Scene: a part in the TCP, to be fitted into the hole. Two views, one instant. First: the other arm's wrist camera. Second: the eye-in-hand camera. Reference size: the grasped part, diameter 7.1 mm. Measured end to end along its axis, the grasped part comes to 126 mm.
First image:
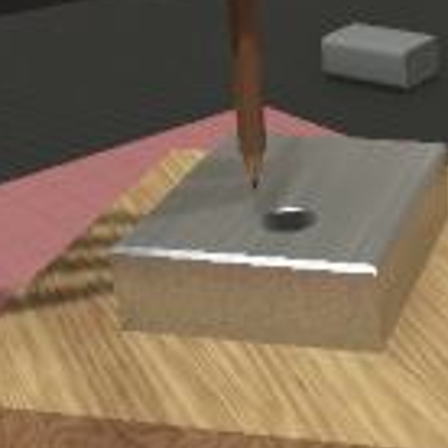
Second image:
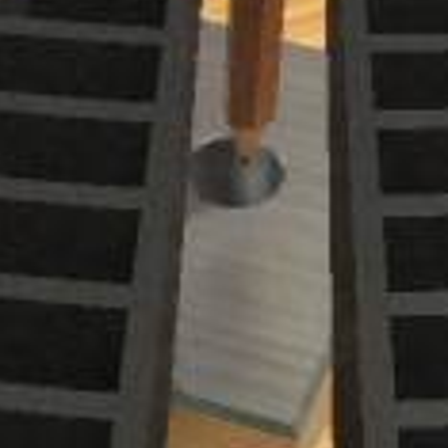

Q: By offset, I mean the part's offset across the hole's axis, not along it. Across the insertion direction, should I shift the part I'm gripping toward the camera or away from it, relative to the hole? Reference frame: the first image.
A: I should shift it away from the camera.
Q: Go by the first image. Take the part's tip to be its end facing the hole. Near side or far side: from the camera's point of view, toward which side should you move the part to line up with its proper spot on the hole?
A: Far side
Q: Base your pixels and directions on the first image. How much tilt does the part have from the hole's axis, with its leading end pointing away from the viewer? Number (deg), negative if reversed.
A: 0.8
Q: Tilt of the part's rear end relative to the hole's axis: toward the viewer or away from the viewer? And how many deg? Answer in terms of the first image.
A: 0.8° toward
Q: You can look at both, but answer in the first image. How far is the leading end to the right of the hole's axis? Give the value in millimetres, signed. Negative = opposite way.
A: -8
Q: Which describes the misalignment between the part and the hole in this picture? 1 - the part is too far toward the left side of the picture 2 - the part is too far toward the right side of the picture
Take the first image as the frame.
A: 1
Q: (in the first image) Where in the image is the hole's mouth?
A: [288, 220]
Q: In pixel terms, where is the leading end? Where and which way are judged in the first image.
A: [255, 188]
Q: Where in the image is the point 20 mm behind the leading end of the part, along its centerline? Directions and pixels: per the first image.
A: [250, 116]
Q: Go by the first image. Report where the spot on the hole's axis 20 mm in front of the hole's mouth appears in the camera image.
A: [281, 149]
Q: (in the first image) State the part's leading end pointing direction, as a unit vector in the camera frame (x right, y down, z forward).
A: [-0.02, 0.89, 0.45]
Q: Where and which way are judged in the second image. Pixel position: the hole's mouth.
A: [233, 169]
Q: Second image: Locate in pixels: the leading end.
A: [245, 165]
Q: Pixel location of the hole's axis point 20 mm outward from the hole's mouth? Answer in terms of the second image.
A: [237, 78]
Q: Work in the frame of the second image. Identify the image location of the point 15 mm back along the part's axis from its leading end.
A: [250, 90]
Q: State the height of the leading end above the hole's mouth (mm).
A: 10
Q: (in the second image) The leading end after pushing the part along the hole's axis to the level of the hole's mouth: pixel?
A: [242, 209]
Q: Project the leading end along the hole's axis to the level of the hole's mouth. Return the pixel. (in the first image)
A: [258, 224]
